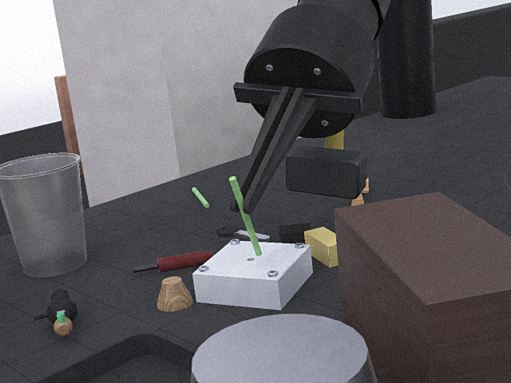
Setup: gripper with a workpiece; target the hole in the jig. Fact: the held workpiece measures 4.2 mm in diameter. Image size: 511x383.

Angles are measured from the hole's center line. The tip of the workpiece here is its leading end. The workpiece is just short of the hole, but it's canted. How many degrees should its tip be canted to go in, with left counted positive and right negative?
+10°
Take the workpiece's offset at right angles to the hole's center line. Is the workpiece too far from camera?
No
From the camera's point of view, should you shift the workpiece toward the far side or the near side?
The far side
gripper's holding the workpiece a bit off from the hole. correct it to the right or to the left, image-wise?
to the left
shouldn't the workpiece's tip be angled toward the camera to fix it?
yes
